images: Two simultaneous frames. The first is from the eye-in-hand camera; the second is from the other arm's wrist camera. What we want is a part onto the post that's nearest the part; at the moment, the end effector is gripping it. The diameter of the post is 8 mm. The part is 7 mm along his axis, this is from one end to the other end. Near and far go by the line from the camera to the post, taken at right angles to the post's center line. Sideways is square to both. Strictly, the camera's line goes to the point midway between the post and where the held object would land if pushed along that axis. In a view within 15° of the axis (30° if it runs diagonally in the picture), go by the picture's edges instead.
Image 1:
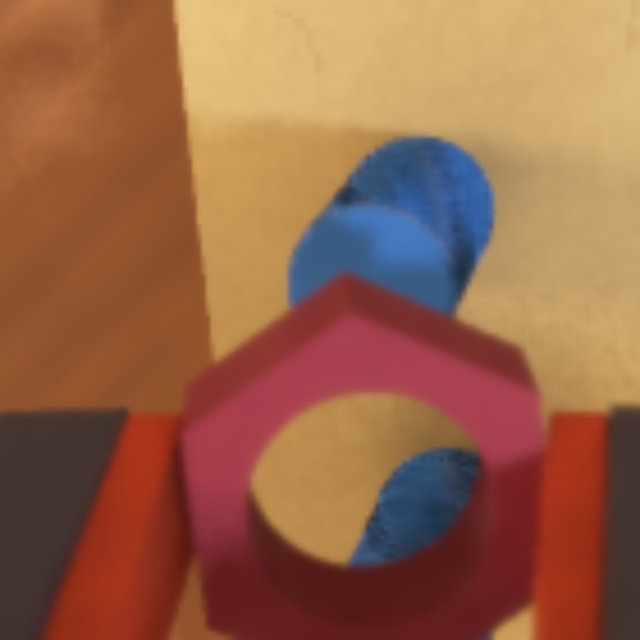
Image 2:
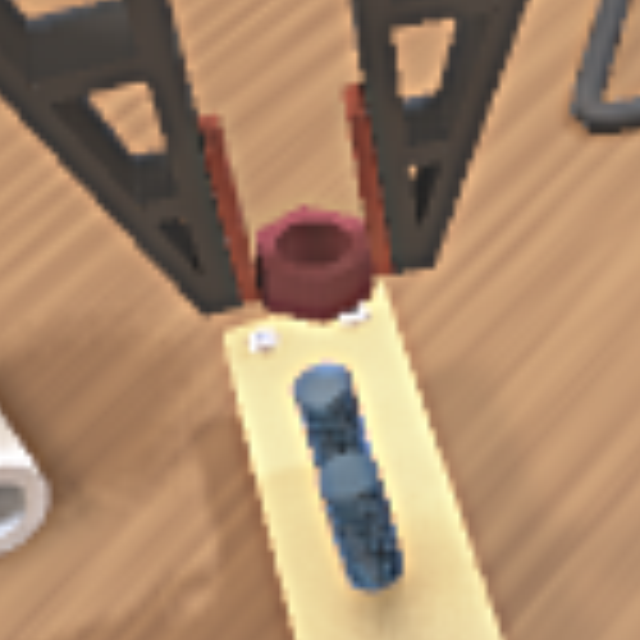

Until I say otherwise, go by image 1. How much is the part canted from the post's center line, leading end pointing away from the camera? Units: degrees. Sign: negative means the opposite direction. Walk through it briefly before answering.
Leading end at [363, 455]
10 mm back along its center line: [375, 542]
If it were straight, that would be at [319, 544]
The difference has a component of 26.3 px toward the camera
At about 26.88 px/mm, that's 26.3 / 26.88 = 1.0 mm
Its back end leans asin(1.0 / 10) = 6° that way, so its leading end points away from the camera
Answer: 6
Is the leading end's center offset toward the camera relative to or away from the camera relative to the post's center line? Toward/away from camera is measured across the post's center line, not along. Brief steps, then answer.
Image 1: leading end at [363, 455], post at [369, 289]
Image 2: leading end at [314, 287], post at [321, 382]
Let g be the gap along the axis, d the offset away from image 1's camera, and s the offset to the right in image 1
s ≈ 3.1 mm
In image 1 it looks 5.5 mm out along the axis: 0.28 g + 0.96 d - 0.05 s = 5.5
In image 2 it looks 11.1 mm out along the axis: 0.74 g - 0.56 d - 0.37 s = 11.1
Solving: g = 17.2 mm, d = 0.9 mm
Answer: away
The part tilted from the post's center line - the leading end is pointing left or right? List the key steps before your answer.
Leading end at [363, 455]
10 mm back along its center line: [375, 542]
If it were straight, that would be at [319, 544]
The difference has a component of 47.8 px right
At about 28.91 px/mm, that's 47.8 / 28.91 = 1.7 mm
Its back end leans asin(1.7 / 10) = 10° that way, so its leading end points left
Answer: left
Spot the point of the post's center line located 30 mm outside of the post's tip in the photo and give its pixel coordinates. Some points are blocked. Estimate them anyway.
[235, 507]
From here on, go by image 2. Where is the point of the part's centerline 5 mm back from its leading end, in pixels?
[313, 254]
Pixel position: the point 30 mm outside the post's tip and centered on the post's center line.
[270, 198]
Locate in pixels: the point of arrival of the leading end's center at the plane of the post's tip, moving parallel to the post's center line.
[341, 390]
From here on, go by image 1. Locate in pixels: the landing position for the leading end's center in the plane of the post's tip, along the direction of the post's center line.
[421, 339]
